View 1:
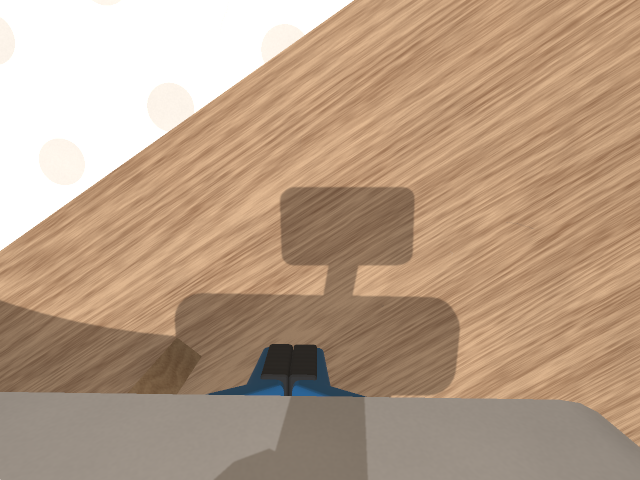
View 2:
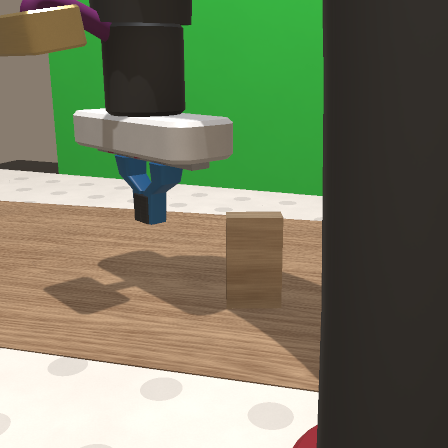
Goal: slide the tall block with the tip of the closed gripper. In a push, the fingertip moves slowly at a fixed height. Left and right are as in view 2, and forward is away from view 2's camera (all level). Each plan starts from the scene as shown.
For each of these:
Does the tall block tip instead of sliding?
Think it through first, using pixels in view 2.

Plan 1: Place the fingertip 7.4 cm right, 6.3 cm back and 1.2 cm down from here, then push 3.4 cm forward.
Center of mass: (253, 260)
Path: (257, 264) to (254, 247)
The push is 4.1 cm up, and the edge of the base is 0.8 cm past the center of mass.
Tipping takes table friction over about 0.2, and most tables have more.
Answer: Yes.

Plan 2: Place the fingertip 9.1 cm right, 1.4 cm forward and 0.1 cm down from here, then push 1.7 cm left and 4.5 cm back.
Center of mass: (253, 260)
Path: (274, 216) to (254, 233)
The push is 5.2 cm up, and the edge of the base is 1.0 cm past the center of mass.
Tipping takes table friction over about 0.2, and most tables have more.
Answer: Yes.
